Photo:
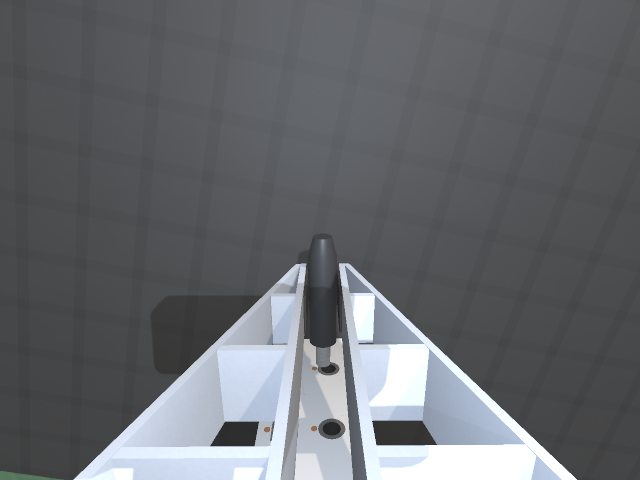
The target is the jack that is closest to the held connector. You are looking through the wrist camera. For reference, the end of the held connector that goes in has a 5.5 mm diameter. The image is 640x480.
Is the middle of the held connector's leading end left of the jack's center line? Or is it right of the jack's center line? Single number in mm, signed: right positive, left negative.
-2.1
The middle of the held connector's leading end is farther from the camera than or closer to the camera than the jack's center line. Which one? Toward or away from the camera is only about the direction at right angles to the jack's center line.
closer
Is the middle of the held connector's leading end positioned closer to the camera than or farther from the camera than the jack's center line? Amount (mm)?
closer, 7.1 mm
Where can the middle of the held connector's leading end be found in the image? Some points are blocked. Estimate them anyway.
[323, 364]
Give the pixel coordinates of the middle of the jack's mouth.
[328, 368]
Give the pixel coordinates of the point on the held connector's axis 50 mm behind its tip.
[322, 242]
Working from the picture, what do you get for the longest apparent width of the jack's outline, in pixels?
15 px
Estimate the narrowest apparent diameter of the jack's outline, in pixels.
9 px
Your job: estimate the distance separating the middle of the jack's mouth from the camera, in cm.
17.0 cm
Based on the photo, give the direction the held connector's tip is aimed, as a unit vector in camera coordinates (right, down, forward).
[0.00, 0.95, 0.32]
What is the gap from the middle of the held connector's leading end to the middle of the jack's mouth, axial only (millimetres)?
6.9 mm
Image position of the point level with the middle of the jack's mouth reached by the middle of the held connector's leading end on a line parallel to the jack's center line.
[323, 379]
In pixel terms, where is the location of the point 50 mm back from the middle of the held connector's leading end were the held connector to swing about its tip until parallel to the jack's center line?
[322, 242]
